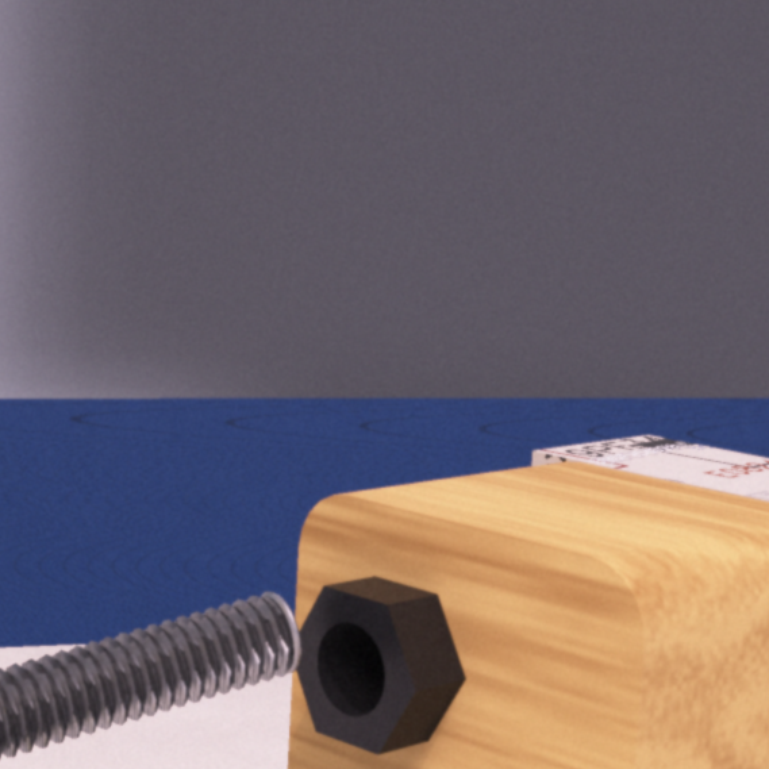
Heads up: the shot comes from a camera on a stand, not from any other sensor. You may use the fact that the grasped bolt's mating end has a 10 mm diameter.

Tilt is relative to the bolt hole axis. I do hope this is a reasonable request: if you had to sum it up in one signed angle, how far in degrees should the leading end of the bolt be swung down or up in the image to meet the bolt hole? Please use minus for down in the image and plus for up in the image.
-4°

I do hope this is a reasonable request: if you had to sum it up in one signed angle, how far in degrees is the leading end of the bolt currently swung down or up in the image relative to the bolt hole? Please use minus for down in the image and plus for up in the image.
+4°

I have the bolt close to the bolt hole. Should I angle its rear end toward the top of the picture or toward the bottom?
Top

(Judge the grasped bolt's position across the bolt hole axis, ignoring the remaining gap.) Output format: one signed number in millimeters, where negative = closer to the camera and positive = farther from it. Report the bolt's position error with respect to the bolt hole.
3.5

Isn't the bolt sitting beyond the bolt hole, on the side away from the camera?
Yes

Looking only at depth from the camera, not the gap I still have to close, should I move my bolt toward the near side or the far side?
Toward the near side.

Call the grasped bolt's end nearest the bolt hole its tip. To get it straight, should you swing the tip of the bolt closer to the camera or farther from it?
farther

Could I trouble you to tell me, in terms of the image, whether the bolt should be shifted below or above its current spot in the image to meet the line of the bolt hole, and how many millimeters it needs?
Below, 5.9 mm

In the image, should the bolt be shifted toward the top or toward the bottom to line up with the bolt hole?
Toward the bottom
